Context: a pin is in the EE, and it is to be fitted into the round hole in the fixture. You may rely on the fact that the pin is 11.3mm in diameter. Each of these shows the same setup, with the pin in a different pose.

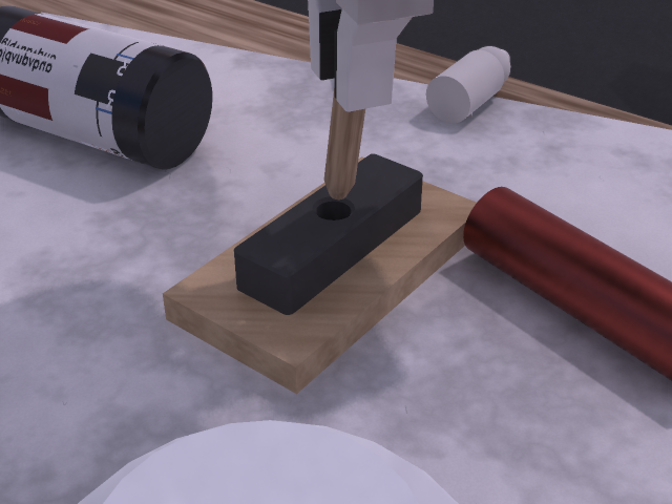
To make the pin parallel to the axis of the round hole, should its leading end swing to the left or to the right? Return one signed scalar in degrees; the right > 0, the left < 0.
5
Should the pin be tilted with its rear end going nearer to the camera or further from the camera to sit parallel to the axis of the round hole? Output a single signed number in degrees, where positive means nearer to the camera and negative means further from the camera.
-10
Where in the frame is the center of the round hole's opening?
(333, 208)
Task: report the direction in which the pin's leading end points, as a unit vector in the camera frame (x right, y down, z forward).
[-0.09, 0.69, 0.72]

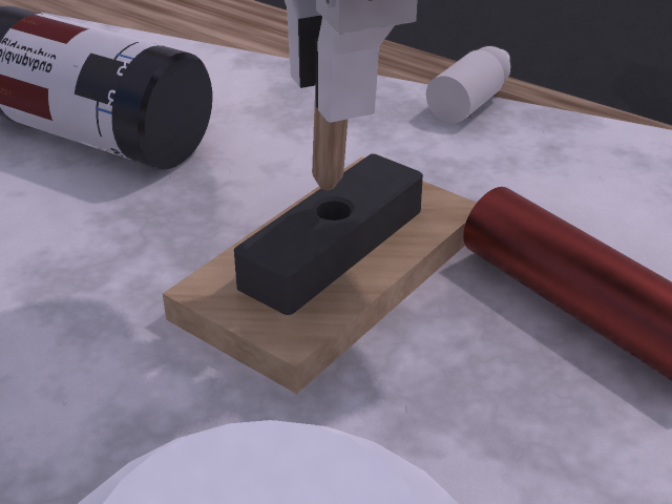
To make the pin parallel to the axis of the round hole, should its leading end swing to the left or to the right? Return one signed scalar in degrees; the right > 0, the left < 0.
2
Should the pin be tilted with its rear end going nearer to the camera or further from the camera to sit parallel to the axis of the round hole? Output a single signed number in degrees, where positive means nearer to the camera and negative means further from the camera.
-21
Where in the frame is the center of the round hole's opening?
(333, 208)
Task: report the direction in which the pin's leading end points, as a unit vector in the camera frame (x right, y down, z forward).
[-0.04, 0.54, 0.84]

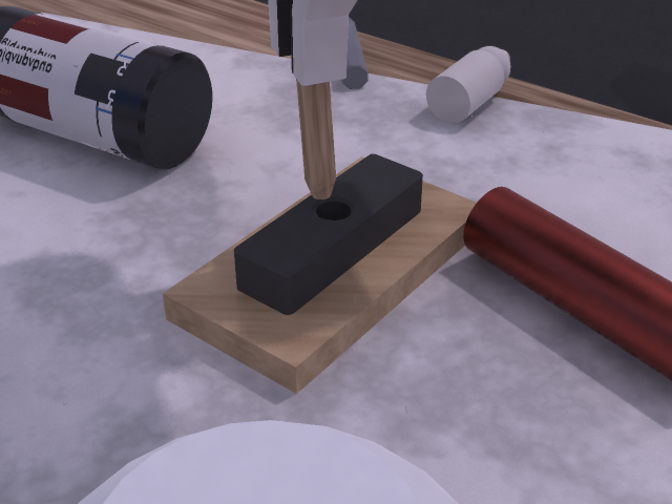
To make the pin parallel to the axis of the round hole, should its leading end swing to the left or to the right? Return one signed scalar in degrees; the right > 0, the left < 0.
-4
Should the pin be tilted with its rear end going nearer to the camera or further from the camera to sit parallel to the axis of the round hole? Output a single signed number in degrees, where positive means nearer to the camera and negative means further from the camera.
10
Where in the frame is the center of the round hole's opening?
(333, 208)
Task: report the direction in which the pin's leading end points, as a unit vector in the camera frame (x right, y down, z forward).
[0.06, 0.89, 0.45]

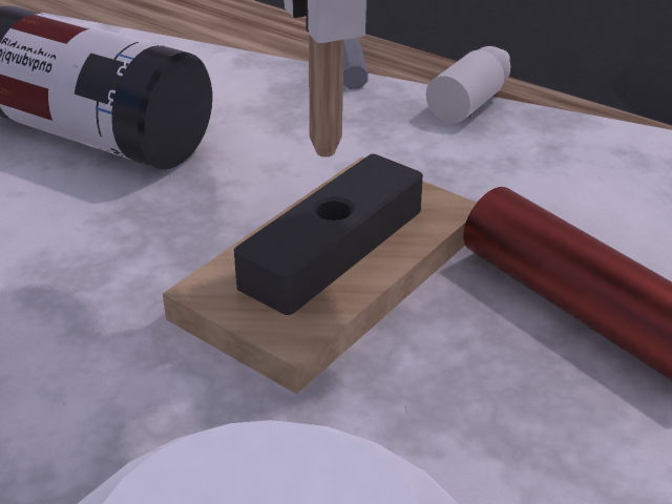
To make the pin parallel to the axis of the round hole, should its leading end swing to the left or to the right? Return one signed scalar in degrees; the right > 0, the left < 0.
1
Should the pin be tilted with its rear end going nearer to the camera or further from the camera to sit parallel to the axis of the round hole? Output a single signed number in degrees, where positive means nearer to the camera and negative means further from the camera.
-2
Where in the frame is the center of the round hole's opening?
(333, 208)
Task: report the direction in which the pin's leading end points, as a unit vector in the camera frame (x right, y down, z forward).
[-0.01, 0.78, 0.63]

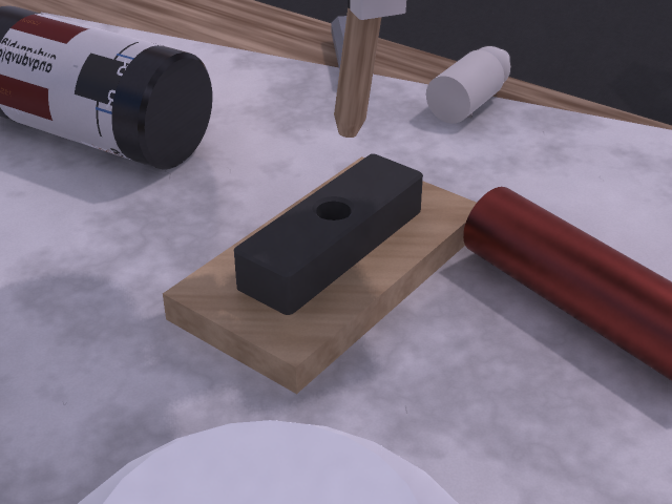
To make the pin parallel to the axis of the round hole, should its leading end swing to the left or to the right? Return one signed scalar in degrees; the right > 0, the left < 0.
7
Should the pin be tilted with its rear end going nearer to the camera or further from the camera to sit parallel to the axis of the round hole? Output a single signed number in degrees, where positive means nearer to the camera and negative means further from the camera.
2
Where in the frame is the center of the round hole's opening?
(333, 208)
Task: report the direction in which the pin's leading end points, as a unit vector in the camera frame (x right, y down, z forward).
[-0.12, 0.81, 0.57]

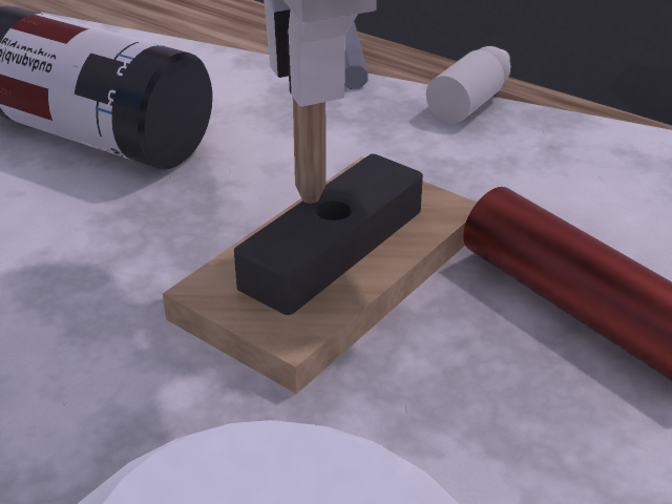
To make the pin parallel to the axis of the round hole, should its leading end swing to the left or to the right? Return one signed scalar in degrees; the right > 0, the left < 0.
0
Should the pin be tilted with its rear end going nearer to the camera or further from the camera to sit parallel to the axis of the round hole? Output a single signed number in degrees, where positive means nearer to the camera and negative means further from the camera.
-3
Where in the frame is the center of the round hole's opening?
(333, 208)
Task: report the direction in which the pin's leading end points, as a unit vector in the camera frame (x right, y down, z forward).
[0.00, 0.77, 0.64]

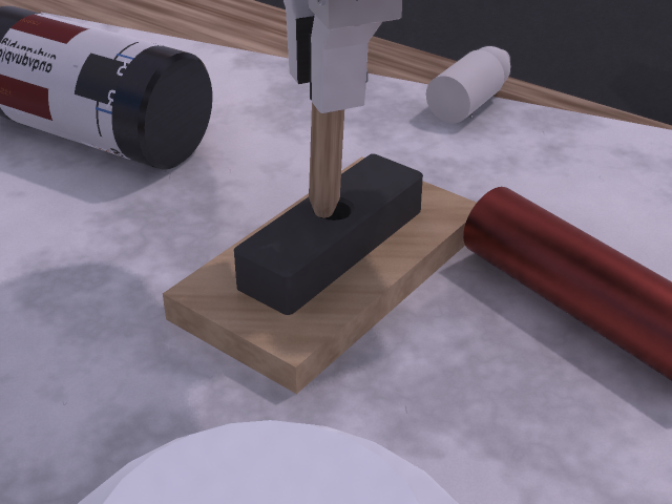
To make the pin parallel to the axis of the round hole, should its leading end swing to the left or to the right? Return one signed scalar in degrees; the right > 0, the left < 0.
3
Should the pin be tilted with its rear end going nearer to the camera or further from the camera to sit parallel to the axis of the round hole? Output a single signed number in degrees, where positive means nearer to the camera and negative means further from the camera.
3
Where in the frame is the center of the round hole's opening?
(333, 208)
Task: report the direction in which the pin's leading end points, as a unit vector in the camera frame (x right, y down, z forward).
[-0.04, 0.83, 0.56]

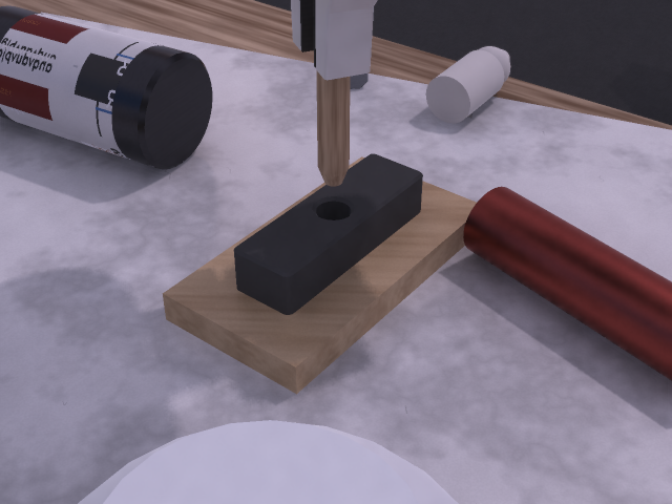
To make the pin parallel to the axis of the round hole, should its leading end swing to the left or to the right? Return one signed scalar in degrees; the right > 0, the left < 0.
0
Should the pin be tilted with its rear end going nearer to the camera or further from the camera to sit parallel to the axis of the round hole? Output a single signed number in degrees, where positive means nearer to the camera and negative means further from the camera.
0
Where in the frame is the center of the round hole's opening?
(333, 208)
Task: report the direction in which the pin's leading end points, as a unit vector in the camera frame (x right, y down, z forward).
[0.00, 0.80, 0.60]
